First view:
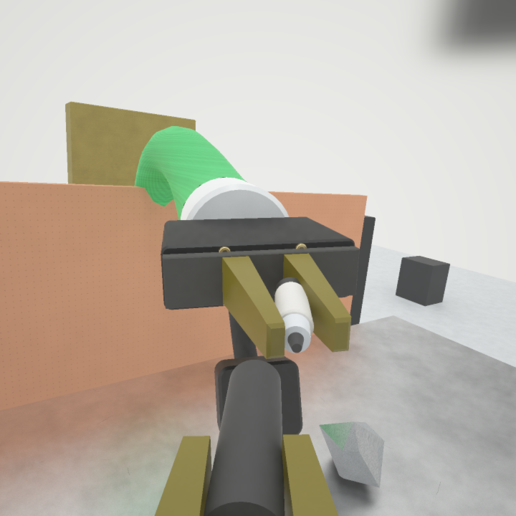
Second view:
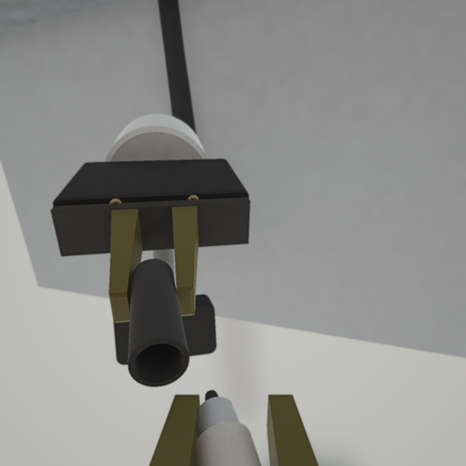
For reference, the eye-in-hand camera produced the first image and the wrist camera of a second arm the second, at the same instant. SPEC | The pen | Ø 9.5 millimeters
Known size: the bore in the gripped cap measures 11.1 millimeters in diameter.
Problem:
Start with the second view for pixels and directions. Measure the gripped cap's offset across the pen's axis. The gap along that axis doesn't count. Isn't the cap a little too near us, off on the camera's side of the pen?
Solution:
Yes
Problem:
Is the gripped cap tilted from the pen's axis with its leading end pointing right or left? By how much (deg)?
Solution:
0 deg
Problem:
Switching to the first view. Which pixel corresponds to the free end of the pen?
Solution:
[296, 348]
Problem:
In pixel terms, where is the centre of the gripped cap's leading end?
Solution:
[255, 381]
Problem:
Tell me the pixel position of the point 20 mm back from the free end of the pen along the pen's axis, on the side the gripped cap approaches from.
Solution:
[301, 391]
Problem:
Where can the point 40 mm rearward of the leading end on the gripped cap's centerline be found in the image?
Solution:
[244, 512]
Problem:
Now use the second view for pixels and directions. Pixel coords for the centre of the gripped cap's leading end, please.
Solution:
[159, 363]
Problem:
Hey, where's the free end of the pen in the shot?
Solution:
[210, 394]
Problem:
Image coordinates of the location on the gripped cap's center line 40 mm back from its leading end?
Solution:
[153, 282]
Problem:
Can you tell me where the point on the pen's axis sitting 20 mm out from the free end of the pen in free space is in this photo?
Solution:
[198, 342]
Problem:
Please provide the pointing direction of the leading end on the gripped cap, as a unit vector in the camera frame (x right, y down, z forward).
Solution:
[0.24, 0.34, -0.91]
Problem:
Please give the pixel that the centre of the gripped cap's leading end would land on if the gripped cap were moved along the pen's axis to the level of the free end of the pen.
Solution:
[160, 374]
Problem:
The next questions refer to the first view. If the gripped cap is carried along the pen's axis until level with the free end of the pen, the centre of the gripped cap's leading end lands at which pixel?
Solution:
[255, 374]
